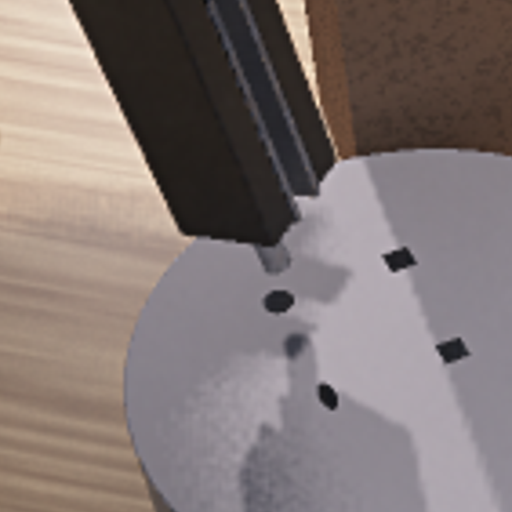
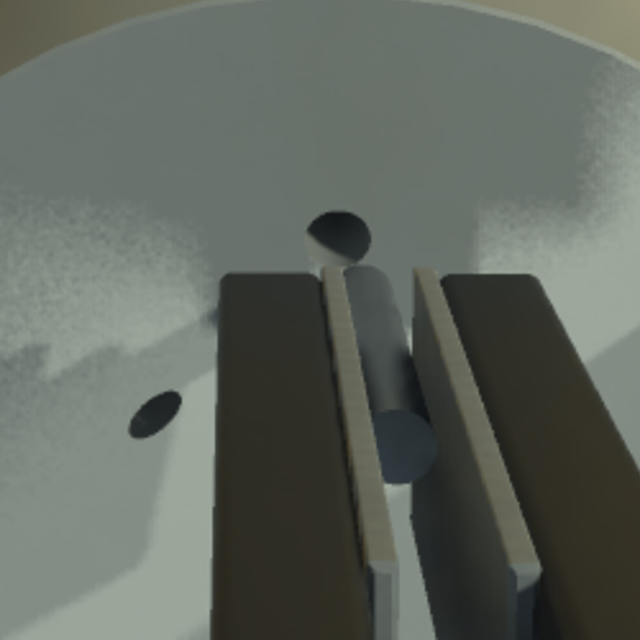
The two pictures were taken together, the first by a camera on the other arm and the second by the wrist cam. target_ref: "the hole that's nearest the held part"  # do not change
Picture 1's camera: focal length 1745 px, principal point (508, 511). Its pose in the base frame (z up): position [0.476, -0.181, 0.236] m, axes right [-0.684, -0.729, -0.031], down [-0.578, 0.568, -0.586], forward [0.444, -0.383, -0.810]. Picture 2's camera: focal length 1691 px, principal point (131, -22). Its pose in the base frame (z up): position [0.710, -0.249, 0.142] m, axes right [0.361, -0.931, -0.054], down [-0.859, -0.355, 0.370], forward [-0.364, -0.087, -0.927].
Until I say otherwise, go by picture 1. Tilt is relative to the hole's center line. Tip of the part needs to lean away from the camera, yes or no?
Yes

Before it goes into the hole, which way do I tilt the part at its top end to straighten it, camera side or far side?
Camera side

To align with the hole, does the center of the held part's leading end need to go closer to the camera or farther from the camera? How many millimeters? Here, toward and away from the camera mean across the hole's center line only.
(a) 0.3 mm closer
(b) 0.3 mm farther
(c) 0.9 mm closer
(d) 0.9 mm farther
c

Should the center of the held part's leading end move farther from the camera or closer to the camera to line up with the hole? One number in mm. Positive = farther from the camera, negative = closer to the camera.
-0.9
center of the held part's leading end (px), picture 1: (277, 264)
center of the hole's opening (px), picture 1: (278, 301)
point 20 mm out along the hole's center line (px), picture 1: (261, 213)
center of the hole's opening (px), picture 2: (337, 239)
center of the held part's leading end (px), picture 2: (361, 294)
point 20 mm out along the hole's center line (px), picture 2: (355, 390)
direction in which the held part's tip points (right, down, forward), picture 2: [0.06, -0.15, 0.99]
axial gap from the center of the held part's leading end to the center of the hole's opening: 7.6 mm
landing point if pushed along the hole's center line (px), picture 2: (354, 242)
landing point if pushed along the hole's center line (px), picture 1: (283, 296)

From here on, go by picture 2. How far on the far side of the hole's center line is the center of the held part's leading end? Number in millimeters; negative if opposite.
0.4

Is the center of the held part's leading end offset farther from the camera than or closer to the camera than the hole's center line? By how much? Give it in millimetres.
farther, 0.4 mm
